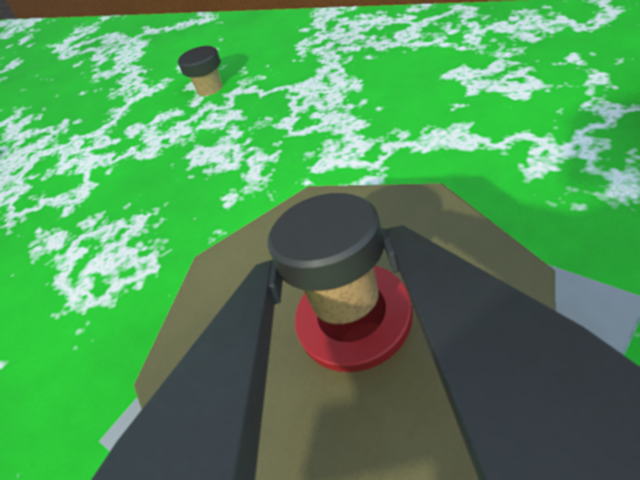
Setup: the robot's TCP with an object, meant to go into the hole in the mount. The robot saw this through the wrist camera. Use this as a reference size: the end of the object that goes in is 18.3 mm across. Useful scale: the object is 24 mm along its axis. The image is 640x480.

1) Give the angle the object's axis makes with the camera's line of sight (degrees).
46
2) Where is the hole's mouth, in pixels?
(351, 310)
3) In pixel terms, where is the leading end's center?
(344, 297)
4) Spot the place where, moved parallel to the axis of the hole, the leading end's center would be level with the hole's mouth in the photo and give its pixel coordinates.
(354, 319)
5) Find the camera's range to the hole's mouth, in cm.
14.5 cm
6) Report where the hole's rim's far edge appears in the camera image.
(339, 284)
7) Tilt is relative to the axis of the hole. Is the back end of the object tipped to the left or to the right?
right
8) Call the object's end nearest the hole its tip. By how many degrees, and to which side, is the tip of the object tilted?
4° to the left
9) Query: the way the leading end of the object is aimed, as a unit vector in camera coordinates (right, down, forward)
[0.25, 0.75, 0.61]
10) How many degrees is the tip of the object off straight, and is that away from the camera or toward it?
9°, toward the camera
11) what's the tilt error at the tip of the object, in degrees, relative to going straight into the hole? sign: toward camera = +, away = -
+9°
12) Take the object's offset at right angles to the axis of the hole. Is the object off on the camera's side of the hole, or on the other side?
the camera's side
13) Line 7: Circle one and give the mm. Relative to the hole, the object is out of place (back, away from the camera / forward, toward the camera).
Forward, toward the camera, 3.1 mm
